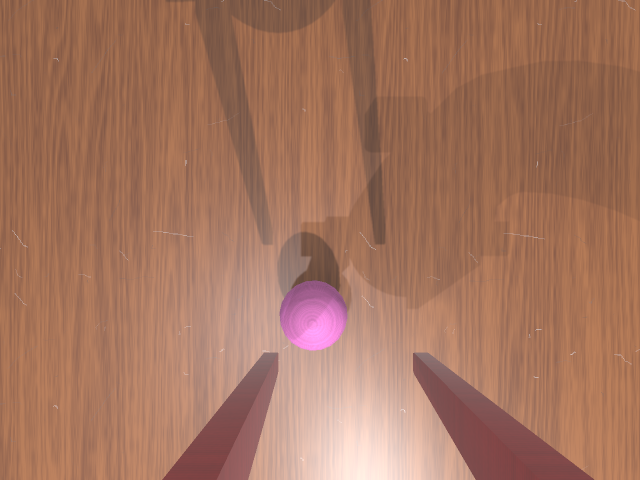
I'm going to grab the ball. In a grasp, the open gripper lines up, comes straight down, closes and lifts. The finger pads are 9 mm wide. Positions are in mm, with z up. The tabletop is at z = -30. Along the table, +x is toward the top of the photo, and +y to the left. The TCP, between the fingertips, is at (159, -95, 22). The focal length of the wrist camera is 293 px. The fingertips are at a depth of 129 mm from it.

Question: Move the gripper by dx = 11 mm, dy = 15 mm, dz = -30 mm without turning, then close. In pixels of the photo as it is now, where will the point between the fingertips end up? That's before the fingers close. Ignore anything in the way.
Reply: (314, 319)

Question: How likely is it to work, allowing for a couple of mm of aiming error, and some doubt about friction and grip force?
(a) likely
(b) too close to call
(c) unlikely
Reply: a

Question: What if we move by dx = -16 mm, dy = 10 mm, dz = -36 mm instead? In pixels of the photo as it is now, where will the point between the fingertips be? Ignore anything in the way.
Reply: (322, 363)

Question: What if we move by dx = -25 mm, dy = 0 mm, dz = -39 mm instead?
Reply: (340, 377)

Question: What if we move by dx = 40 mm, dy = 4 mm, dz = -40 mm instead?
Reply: (333, 263)

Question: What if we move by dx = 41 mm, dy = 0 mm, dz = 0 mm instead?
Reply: (345, 268)

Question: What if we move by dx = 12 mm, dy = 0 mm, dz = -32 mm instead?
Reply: (340, 315)

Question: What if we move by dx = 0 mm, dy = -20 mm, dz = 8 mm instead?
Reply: (394, 369)
